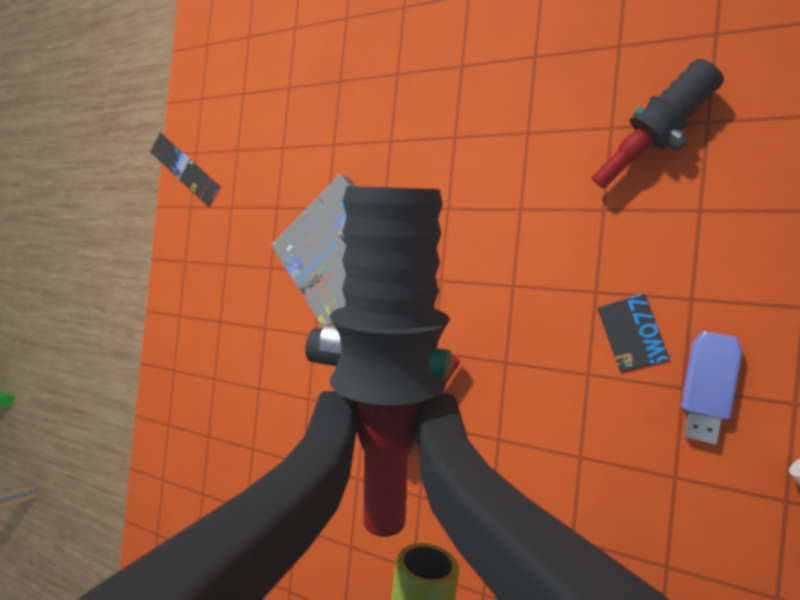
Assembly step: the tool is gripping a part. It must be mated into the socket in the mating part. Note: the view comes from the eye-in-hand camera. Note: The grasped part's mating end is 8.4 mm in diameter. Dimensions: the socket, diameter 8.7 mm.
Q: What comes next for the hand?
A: Tilt the part's back end 4° right and 6° away from the camera, pivoting on its tip. Move the part 9 mm right and 4 mm towards the camera. Then slide it straight in.

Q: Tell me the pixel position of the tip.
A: (384, 522)

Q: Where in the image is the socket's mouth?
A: (427, 562)

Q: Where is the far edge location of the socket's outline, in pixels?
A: (428, 547)

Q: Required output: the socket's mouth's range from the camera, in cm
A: 10.3 cm

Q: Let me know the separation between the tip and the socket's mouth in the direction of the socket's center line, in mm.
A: 4 mm

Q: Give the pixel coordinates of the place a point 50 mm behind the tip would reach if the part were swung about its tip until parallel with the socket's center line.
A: (412, 268)

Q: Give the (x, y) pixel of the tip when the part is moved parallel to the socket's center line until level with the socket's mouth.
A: (382, 540)
